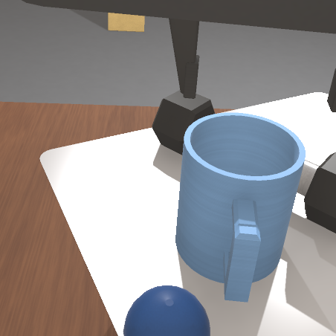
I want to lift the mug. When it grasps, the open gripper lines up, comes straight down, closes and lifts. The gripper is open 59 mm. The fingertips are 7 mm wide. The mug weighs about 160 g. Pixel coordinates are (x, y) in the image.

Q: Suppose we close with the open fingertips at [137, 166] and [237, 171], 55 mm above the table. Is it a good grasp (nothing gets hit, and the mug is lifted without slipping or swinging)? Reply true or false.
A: true
